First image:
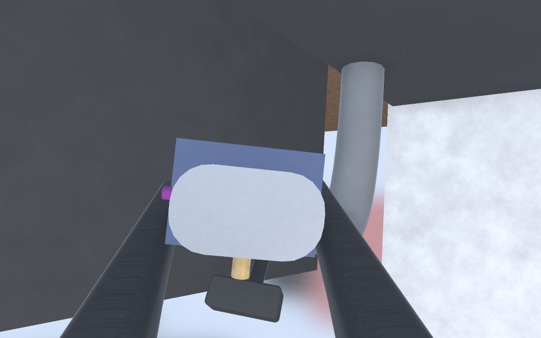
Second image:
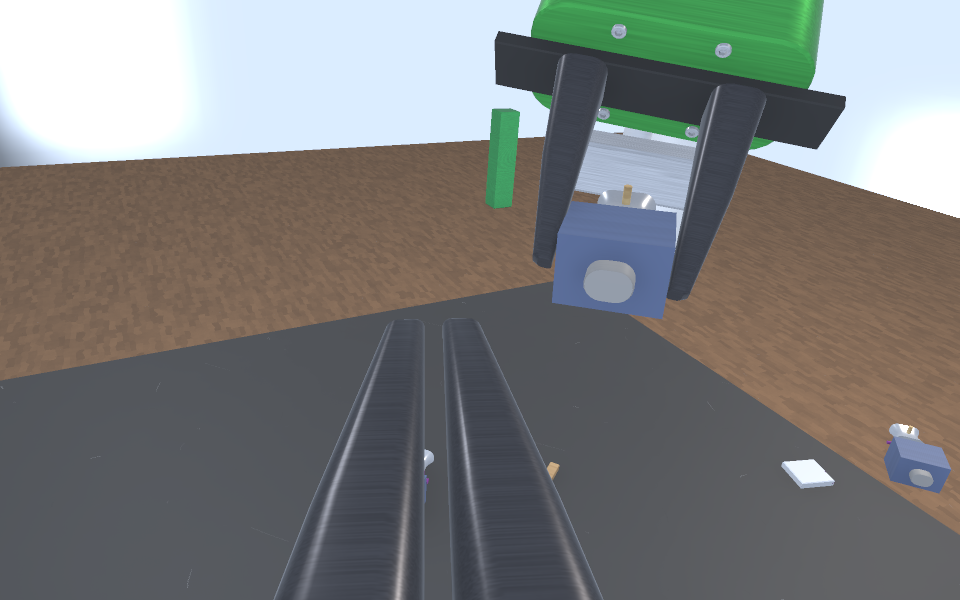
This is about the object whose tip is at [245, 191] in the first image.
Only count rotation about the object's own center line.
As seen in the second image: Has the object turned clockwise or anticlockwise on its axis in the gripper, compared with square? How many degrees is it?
Anticlockwise, 7°
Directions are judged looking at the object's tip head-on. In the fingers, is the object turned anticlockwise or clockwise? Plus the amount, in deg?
Anticlockwise, 7°
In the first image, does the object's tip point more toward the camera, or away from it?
Away
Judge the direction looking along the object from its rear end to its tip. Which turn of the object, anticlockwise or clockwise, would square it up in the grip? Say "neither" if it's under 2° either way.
Anticlockwise
